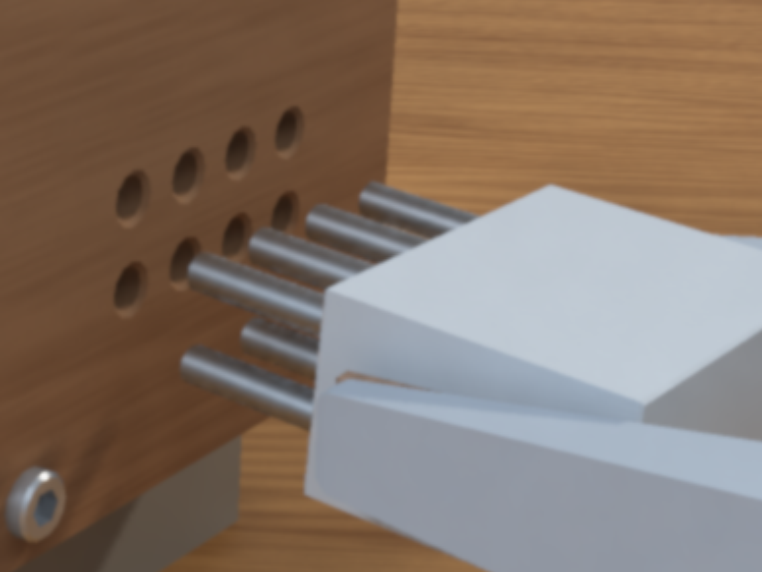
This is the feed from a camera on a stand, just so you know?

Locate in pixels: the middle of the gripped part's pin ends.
[284, 278]

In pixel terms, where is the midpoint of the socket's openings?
[213, 208]

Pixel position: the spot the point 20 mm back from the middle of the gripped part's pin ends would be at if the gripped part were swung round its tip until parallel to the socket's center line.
[497, 335]

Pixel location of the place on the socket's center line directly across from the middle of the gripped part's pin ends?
[314, 234]

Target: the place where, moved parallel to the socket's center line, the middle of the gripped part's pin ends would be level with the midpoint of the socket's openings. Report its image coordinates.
[182, 250]

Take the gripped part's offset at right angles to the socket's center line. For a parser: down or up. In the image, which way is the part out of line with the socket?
down

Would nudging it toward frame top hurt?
No

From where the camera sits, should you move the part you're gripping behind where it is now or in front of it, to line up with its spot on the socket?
Behind

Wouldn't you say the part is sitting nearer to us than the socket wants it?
Yes

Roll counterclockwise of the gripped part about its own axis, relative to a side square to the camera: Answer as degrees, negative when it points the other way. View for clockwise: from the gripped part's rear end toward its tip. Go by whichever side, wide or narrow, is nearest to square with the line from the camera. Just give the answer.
26

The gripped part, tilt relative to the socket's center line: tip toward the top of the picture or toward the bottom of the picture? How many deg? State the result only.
4 degrees up

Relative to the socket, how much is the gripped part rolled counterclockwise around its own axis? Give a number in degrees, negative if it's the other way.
0

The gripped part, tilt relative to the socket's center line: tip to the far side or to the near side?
Far side

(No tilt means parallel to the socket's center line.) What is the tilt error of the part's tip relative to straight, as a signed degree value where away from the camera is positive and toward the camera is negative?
+2°
